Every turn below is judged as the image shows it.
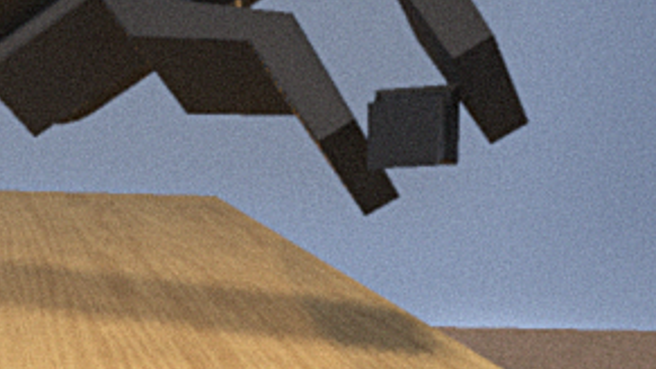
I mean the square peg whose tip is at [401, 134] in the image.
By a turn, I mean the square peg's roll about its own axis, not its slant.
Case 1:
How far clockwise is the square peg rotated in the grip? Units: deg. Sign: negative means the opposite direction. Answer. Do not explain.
29.1
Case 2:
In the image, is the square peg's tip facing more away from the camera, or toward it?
Toward
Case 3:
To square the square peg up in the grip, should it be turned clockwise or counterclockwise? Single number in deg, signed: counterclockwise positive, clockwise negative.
29.1
